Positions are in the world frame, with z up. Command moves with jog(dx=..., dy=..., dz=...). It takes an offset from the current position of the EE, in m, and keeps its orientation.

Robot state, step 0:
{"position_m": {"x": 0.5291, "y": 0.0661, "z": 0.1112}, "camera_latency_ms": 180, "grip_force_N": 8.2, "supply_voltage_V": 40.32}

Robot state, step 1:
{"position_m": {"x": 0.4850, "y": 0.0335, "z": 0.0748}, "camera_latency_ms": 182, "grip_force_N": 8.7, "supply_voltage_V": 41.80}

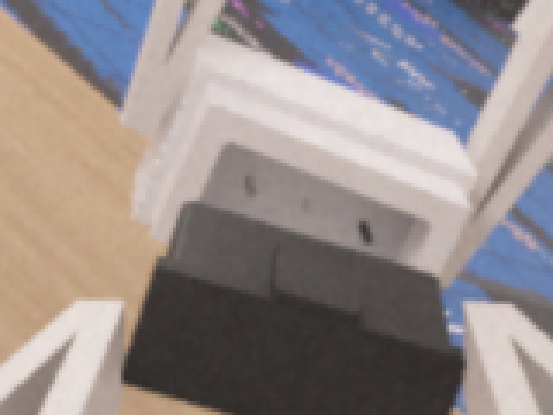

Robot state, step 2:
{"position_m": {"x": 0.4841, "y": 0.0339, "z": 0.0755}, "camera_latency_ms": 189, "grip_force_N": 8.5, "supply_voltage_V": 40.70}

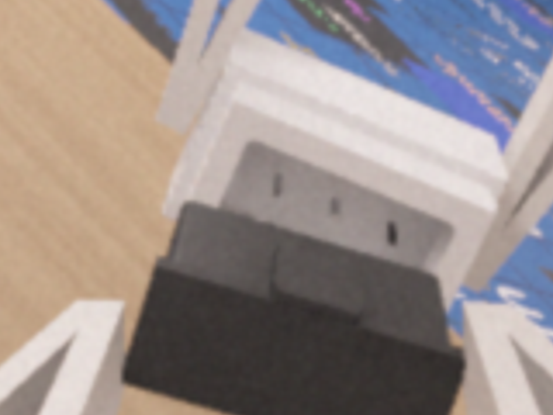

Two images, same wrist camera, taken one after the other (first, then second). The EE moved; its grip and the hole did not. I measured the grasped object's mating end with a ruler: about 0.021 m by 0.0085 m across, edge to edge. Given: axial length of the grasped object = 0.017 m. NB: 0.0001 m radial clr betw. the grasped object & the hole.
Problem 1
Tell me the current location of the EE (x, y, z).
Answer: {"x": 0.4841, "y": 0.0339, "z": 0.0755}
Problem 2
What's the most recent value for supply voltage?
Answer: 40.70 V
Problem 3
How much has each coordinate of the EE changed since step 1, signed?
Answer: {"x": -0.0009, "y": 0.0004, "z": 0.0007}
